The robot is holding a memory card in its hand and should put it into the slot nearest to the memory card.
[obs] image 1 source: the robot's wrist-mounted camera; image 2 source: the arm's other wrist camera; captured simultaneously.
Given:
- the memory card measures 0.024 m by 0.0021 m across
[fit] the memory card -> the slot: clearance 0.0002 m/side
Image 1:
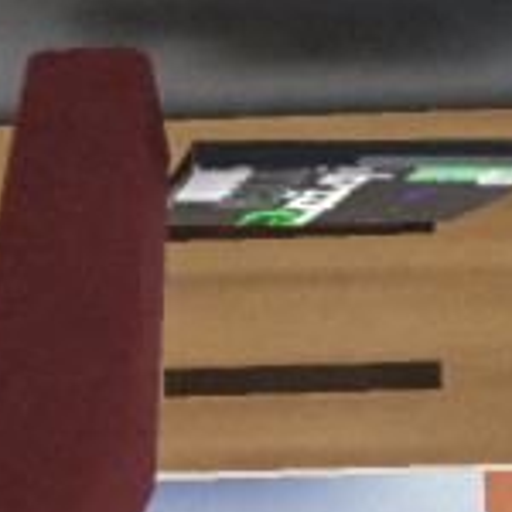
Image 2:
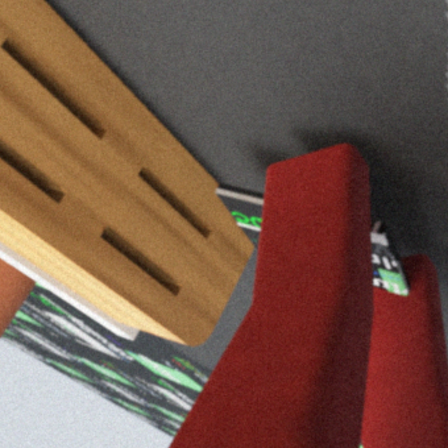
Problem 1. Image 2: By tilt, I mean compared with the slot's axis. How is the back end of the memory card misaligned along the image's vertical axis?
Tilted down
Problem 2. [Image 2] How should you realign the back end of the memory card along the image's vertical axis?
Tilt it up
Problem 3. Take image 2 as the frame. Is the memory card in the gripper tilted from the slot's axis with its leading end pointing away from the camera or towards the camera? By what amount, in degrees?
Towards, 10.5°
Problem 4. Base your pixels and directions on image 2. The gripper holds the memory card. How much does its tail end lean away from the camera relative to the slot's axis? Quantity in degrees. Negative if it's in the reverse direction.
+10.5
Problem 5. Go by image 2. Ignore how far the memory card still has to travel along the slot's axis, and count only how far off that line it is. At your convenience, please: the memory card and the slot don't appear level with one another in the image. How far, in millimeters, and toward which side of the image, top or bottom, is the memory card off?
Toward the bottom, 0.9 mm
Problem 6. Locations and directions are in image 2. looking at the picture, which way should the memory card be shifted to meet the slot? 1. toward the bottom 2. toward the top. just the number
2
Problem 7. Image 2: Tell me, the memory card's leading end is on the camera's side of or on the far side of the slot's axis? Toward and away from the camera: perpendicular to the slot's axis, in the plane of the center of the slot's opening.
Far side
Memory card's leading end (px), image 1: (303, 211)
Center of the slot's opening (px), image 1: (297, 223)
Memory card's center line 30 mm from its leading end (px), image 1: (374, 159)
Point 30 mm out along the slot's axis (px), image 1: (279, 187)
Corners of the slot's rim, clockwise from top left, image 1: (161, 214), (433, 205), (435, 233), (162, 242)
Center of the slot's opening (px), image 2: (177, 204)
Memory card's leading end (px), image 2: (240, 220)
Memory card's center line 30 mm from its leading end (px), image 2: (388, 260)
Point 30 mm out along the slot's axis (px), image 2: (297, 225)
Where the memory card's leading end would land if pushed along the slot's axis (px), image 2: (179, 209)
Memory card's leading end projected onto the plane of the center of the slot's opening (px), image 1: (310, 228)
